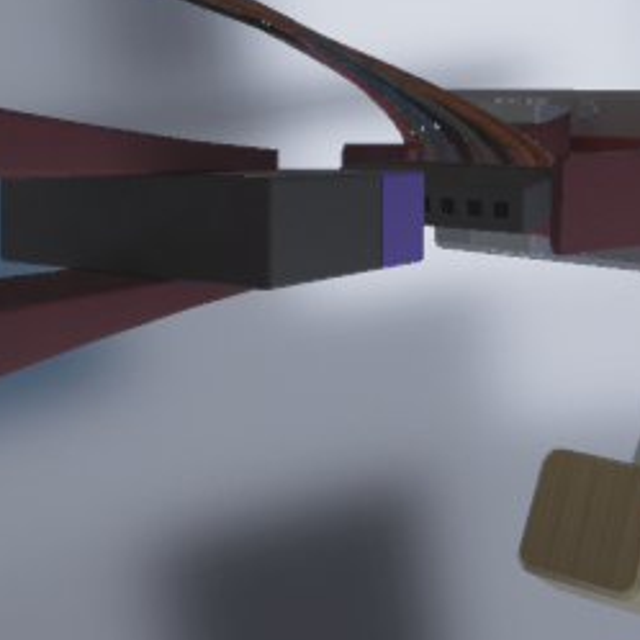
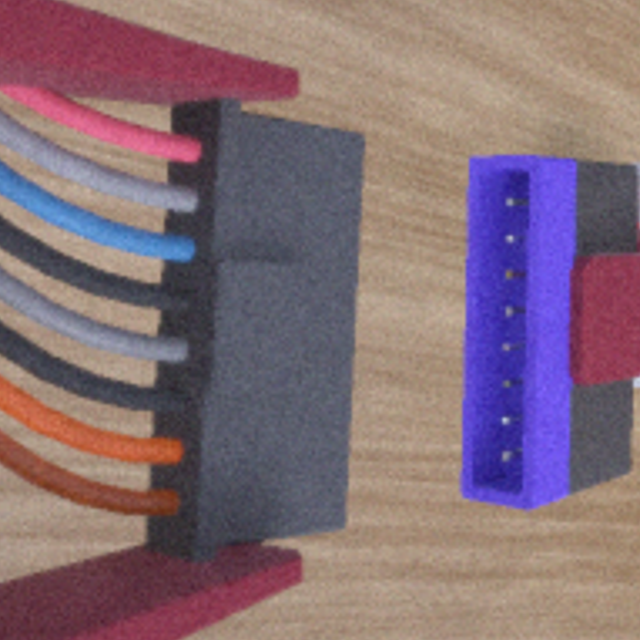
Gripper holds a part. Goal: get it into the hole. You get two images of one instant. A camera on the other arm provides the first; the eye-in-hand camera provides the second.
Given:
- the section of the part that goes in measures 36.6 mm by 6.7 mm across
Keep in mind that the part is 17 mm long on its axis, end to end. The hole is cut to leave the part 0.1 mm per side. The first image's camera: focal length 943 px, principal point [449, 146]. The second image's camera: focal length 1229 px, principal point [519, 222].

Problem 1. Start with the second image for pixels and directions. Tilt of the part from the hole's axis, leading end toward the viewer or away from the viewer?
Toward
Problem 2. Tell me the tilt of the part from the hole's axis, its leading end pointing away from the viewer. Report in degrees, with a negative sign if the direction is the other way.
-7
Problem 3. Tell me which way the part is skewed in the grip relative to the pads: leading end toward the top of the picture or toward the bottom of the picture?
Down
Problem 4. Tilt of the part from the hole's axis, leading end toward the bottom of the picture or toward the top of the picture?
Down
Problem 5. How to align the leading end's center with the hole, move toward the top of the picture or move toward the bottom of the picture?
Down
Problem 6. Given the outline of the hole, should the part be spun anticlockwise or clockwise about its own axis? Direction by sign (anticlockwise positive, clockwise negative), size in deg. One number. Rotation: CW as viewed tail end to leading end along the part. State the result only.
-2
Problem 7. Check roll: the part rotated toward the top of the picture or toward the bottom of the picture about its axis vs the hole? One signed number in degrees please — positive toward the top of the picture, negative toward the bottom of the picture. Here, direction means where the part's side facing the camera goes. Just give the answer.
2
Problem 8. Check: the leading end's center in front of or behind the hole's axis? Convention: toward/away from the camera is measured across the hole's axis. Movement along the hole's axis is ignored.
In front
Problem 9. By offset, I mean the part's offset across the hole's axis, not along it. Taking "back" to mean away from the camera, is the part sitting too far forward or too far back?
too far forward
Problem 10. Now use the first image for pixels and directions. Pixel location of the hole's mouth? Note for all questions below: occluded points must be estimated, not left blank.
[285, 209]
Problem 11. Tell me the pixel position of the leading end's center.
[410, 203]
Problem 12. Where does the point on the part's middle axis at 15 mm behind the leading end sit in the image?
[456, 186]
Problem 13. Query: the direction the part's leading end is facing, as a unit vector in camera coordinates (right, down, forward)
[-0.46, 0.13, -0.88]
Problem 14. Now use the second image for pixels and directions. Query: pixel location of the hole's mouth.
[500, 330]
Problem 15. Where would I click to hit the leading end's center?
[333, 328]
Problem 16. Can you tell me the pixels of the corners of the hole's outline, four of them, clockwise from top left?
[479, 169], [530, 169], [522, 495], [471, 486]
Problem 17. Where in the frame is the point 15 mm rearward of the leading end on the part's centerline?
[199, 325]
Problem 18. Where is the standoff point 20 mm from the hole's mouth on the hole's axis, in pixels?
[390, 344]
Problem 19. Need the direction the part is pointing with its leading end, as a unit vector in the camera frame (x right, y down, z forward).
[0.65, 0.08, 0.76]
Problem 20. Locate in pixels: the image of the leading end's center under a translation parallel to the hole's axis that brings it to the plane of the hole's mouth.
[506, 310]
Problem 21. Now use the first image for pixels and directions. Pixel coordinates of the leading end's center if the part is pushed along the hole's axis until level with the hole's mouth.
[270, 216]
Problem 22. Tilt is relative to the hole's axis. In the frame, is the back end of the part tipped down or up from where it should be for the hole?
up
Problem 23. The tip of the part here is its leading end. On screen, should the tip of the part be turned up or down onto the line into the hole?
up
